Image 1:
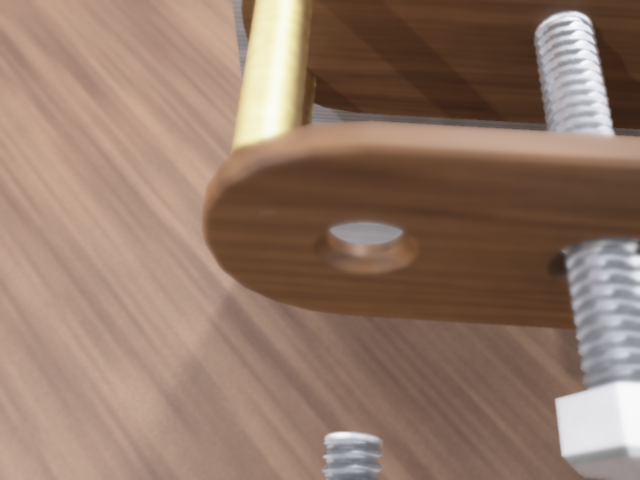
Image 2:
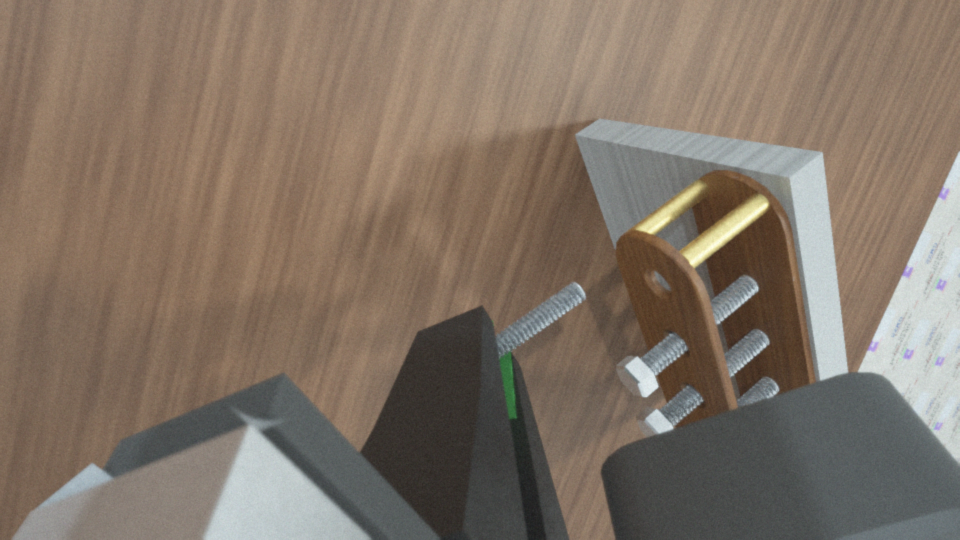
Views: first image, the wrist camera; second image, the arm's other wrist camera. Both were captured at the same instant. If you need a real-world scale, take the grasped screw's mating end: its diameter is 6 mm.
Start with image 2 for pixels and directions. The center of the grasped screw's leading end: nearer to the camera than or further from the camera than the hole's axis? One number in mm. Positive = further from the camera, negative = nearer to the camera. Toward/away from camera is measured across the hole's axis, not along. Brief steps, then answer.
Image 2: leading end at [579, 290], hole at [657, 284]
Image 1: leading end at [354, 437], hole at [365, 249]
Let g be the gap along the axis, d the offset away from image 2's camera, and s the offset downward in image 2
s ≈ -10.7 mm
In image 2 it looks 16.4 mm out along the axis: 0.9 g + 0.44 d + 0.02 s = 16.4
In image 1 it looks -0.6 mm across the axis (right is positive): 0.6 d + 0.8 s = -0.6
Solving: g = 12.0 mm, d = 13.3 mm
Final answer: 13.3
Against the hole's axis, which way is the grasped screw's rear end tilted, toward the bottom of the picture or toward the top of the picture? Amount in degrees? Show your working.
Leading end at [579, 290]
20 mm back along its center line: [518, 333]
If it were straight, that would be at [519, 335]
The difference has a component of 2.8 px toward the top of the picture
At about 3.96 px/mm, that's 2.8 / 3.96 = 0.7 mm
Its rear end leans asin(0.7 / 20) = 2° that way, so its leading end points toward the bottom of the picture
Final answer: up, 2°
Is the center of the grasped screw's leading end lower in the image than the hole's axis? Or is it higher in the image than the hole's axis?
higher
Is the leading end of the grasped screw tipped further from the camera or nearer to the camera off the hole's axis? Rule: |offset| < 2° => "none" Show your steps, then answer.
If it were straight, the grasped screw would be seen about 70° from end-on
It's seen about 71° from end-on
Its rear end leans 71 - 70 = 1° further from the camera, so its leading end points nearer to the camera
Final answer: none
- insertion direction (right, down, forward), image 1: [0.06, -0.87, 0.49]
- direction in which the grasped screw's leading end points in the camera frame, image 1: [0.08, -0.88, 0.46]
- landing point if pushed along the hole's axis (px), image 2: [613, 265]
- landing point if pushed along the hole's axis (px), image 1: [357, 324]
